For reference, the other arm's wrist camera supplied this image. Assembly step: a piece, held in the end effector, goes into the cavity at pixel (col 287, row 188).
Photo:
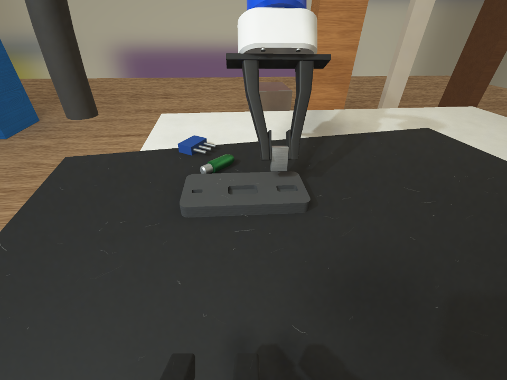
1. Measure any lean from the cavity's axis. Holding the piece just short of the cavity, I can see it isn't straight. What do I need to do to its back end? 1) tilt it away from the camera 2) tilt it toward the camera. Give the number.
2
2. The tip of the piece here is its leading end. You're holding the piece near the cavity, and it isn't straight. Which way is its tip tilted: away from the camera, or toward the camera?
toward
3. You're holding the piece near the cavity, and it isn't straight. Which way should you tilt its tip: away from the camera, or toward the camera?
away
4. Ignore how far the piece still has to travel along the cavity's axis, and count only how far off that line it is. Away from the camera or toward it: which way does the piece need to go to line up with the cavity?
toward
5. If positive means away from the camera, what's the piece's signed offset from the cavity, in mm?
+16.6 mm
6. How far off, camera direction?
16.6 mm too far from the camera.
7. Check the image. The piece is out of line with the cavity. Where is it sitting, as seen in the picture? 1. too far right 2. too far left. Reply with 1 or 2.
2
